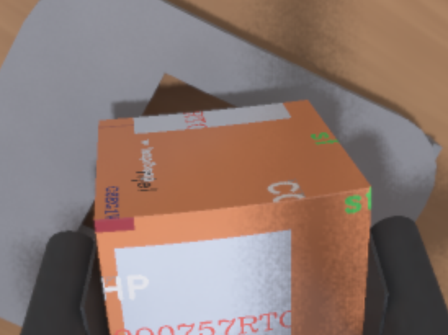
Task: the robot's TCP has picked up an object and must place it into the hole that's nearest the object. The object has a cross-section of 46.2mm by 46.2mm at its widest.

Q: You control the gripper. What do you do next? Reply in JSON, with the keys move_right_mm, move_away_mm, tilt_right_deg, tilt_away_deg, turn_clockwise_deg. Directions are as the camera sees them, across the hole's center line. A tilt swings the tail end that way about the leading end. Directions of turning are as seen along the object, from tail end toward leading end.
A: {"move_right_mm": -0.4, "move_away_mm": 4.1, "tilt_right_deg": 0, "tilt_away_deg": -3, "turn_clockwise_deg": 32}
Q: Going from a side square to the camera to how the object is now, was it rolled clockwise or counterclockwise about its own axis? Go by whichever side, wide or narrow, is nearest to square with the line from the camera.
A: Clockwise
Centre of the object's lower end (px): [209, 201]
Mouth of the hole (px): [206, 194]
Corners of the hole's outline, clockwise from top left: [164, 72], [334, 150], [242, 297], [76, 231]
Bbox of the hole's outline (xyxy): [76, 72, 334, 297]
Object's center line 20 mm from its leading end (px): [222, 247]
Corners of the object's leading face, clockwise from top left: [98, 119], [307, 99], [307, 267], [118, 289]
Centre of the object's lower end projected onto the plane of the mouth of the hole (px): [204, 179]
